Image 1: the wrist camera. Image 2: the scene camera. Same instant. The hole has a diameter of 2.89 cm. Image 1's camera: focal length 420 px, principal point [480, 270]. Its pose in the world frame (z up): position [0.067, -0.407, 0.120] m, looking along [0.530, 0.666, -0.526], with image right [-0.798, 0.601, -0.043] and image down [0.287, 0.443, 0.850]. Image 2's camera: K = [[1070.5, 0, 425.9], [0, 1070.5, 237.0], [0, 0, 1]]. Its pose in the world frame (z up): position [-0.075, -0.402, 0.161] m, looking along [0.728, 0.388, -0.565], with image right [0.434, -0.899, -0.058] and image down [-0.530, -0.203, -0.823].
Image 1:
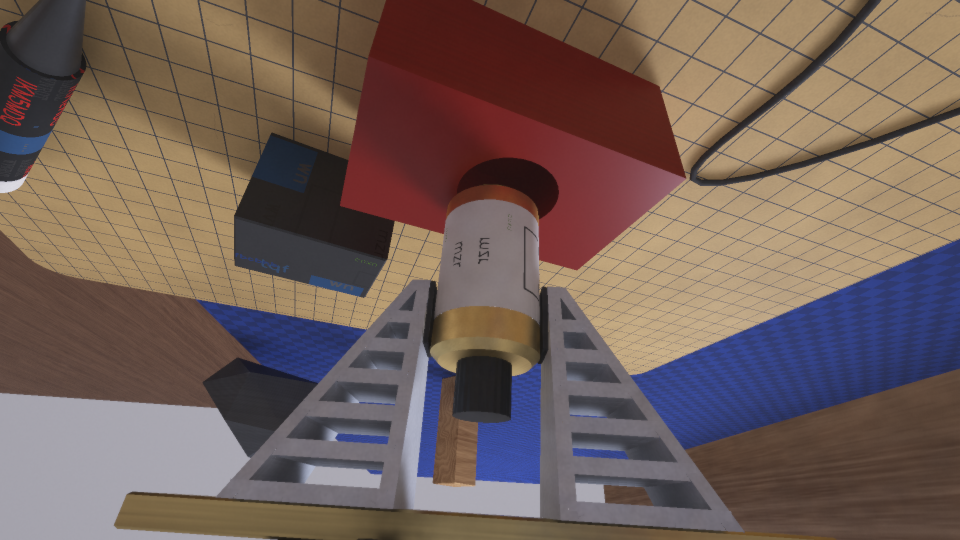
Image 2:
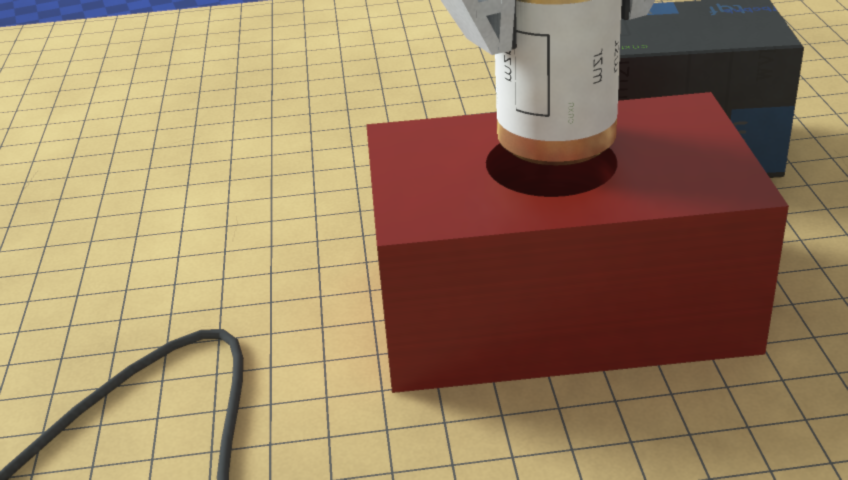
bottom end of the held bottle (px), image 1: [492, 209]
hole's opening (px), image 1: [507, 195]
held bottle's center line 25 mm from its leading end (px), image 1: [488, 286]
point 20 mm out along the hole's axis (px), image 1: [506, 254]
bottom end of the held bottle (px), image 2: [556, 141]
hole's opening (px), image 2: [551, 161]
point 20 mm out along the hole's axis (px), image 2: [551, 79]
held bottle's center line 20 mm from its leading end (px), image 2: [556, 57]
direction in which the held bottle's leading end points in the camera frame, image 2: [0.06, 0.84, 0.53]
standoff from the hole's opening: 2 mm
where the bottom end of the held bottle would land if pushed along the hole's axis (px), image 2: [556, 149]
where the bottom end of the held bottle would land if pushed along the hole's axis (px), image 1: [492, 204]
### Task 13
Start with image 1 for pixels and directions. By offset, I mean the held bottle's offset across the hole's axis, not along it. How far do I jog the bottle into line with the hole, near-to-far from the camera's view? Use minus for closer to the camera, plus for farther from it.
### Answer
-4 mm
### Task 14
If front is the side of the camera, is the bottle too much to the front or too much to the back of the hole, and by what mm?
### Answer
Too much to the back, 4 mm.
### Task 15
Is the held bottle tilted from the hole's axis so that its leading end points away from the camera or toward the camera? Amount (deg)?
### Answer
2° toward
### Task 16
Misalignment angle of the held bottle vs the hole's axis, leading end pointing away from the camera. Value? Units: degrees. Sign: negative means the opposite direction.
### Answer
-2
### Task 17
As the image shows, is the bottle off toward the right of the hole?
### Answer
No
